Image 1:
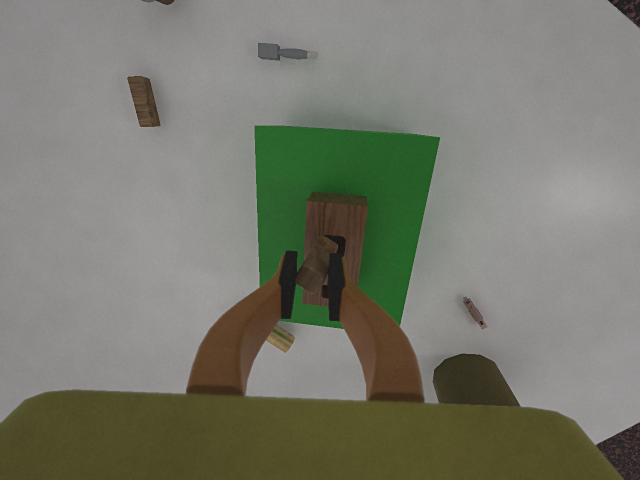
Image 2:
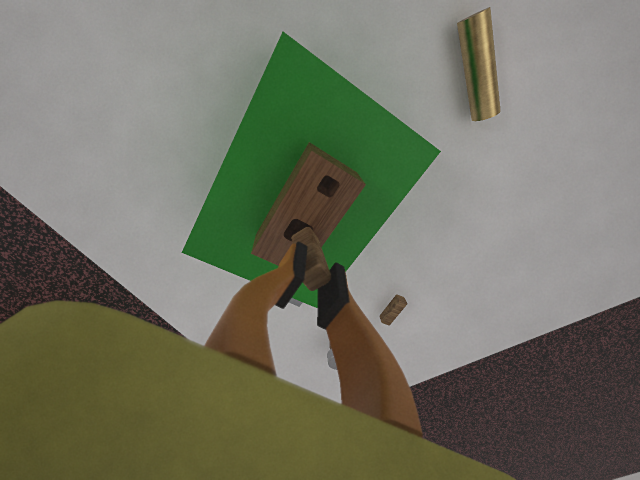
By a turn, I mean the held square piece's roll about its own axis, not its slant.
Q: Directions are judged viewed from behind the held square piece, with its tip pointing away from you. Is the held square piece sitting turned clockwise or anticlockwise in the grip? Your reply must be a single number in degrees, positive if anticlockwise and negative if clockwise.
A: -27
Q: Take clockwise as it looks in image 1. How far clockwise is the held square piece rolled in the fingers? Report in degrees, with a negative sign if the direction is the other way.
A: 27
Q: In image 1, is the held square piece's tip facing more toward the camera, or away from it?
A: away
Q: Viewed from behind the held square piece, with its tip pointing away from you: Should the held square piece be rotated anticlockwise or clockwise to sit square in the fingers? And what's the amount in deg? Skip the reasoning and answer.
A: anticlockwise, 27 deg
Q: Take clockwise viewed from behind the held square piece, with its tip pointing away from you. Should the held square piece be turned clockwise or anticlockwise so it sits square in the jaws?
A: anticlockwise
